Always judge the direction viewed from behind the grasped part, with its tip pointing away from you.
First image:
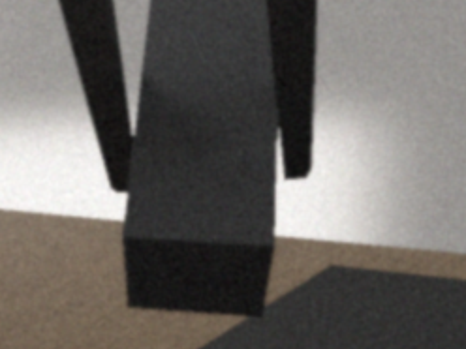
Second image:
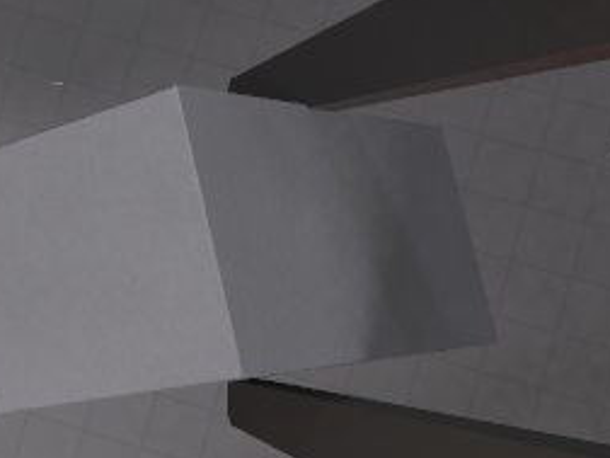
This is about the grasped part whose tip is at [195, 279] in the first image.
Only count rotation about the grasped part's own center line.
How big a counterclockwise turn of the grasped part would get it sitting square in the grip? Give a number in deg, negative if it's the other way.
-12.9
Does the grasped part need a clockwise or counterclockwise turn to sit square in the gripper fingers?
clockwise
